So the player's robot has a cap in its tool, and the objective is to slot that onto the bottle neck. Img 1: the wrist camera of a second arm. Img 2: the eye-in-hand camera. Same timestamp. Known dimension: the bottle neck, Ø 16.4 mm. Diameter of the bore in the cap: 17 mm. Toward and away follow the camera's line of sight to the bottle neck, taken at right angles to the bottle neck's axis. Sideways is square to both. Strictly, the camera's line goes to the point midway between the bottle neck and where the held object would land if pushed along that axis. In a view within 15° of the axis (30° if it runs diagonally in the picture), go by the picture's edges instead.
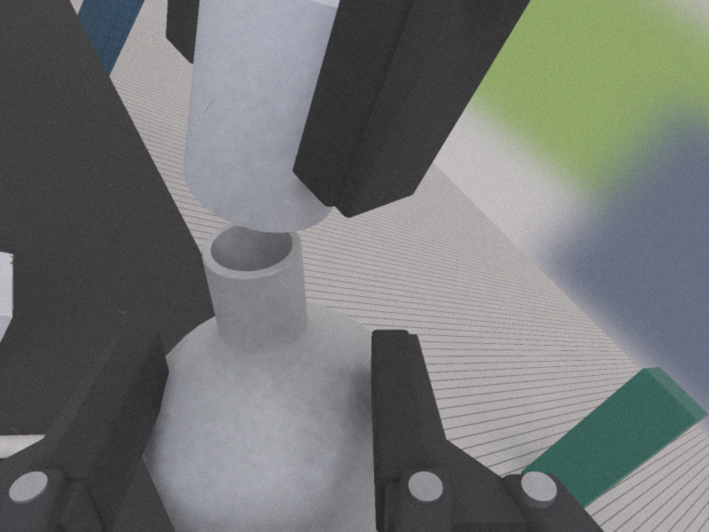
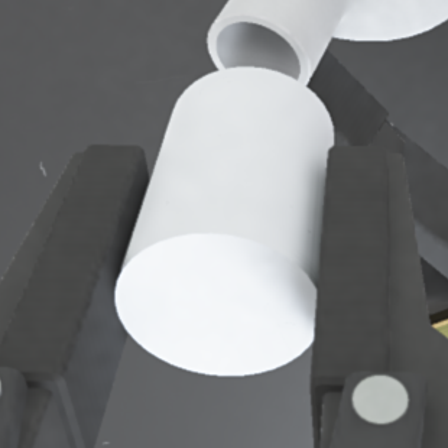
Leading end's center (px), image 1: x=262, y=179
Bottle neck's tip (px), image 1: x=252, y=245
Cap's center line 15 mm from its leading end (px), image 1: x=284, y=86
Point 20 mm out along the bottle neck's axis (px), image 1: x=235, y=132
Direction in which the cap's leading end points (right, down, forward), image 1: [-0.30, 0.66, 0.69]
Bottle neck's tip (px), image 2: x=257, y=58
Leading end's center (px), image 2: x=252, y=133
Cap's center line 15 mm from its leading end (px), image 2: x=237, y=211
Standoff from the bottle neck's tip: 15 mm
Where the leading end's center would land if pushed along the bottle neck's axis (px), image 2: x=291, y=63
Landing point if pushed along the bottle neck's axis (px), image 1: x=272, y=259
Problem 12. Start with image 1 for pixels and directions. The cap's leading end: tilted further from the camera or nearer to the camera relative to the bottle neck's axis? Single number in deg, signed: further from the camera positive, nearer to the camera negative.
11
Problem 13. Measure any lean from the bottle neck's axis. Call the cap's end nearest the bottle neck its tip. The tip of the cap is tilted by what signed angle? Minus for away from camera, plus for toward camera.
-11°
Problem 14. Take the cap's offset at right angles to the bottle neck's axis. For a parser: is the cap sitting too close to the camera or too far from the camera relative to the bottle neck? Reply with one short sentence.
It is too close to the camera.
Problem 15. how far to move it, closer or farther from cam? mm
farther, 5 mm
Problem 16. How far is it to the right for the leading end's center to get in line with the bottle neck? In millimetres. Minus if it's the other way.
-3
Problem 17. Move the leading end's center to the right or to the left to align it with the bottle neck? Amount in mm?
3 mm left
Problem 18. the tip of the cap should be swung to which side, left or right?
right
